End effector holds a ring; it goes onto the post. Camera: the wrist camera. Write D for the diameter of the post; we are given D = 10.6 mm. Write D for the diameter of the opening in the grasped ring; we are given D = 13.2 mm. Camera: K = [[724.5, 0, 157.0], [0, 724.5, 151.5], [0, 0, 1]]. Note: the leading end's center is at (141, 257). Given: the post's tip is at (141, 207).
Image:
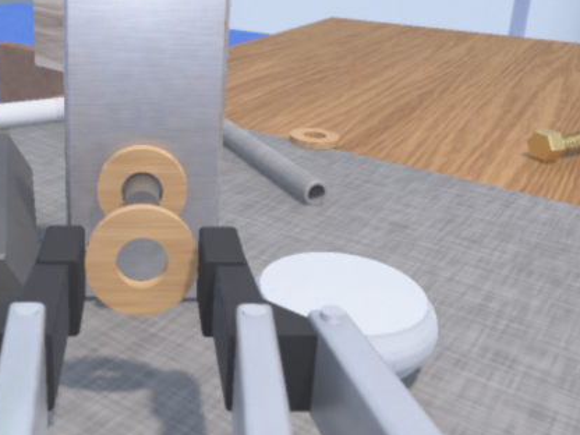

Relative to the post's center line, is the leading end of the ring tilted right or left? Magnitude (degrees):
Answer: left, 3°
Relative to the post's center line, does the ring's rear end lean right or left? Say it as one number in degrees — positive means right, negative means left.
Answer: 3
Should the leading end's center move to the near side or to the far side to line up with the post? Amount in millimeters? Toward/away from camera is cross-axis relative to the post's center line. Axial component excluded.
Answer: far side, 0.4 mm
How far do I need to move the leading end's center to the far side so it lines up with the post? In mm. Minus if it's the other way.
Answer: 0.4
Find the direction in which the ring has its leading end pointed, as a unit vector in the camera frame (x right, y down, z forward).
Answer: [-0.07, -0.20, 0.98]
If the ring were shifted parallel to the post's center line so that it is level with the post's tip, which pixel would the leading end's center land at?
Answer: (141, 205)
